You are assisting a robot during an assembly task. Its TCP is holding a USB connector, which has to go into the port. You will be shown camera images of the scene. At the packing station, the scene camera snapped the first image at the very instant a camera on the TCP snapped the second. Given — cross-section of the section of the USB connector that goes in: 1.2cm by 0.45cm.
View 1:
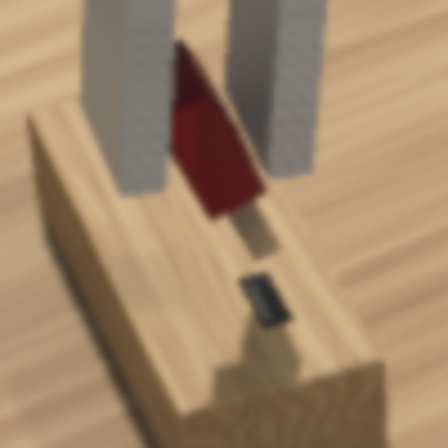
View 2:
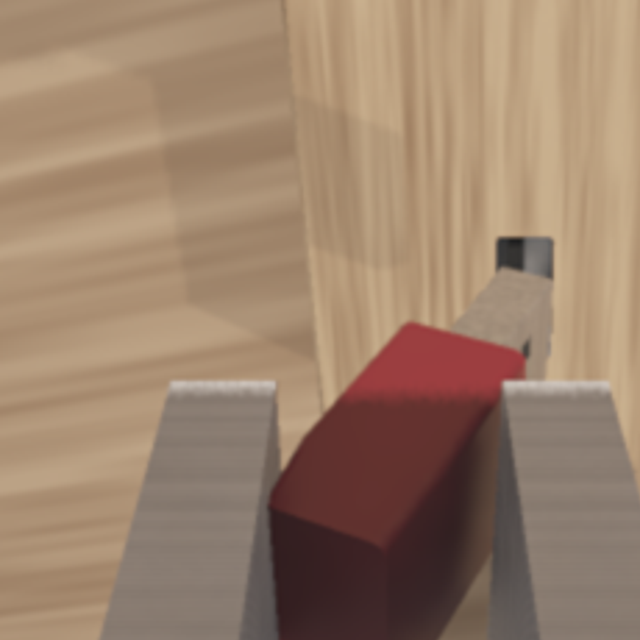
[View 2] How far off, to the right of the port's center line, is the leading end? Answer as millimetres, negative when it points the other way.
0
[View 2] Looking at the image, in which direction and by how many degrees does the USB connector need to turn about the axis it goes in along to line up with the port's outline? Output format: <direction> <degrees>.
counterclockwise 3
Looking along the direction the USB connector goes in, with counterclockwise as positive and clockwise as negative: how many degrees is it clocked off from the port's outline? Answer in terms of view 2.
-3°
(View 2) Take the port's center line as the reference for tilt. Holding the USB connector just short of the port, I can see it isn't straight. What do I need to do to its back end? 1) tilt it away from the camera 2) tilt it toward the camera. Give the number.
2
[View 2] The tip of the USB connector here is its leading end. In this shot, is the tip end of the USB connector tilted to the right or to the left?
It's tilted to the right.
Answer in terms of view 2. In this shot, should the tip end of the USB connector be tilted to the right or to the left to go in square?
It should be tilted to the left.
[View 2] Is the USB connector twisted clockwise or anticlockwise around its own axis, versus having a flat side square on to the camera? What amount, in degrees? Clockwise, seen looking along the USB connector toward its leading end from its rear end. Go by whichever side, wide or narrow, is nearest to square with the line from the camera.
Anticlockwise, 26°
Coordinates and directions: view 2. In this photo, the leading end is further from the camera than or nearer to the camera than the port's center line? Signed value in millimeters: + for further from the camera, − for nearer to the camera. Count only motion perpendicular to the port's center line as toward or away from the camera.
-3
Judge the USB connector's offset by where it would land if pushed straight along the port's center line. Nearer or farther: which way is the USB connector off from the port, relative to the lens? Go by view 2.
Nearer
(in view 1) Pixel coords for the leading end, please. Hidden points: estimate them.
(256, 231)
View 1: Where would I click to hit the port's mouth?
(265, 299)
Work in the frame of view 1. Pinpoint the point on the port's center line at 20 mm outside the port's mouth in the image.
(258, 191)
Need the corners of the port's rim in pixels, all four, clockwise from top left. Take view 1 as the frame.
(235, 278), (267, 270), (296, 321), (263, 329)
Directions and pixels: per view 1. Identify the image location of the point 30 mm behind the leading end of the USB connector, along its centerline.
(176, 92)
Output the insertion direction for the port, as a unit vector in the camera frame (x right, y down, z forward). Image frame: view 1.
[-0.01, 0.76, 0.65]
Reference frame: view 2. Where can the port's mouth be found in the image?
(524, 299)
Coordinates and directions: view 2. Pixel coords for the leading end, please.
(523, 335)
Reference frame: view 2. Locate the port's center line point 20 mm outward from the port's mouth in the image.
(518, 432)
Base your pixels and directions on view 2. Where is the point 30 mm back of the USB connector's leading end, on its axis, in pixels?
(345, 579)
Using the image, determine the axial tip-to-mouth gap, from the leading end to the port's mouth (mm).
11 mm
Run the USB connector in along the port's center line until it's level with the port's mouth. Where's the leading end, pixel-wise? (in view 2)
(526, 272)
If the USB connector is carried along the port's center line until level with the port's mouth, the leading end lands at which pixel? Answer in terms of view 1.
(260, 288)
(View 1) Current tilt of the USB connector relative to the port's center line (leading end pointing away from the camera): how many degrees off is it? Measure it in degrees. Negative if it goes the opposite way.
7
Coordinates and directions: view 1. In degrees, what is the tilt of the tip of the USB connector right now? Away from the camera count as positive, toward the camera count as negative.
+7°
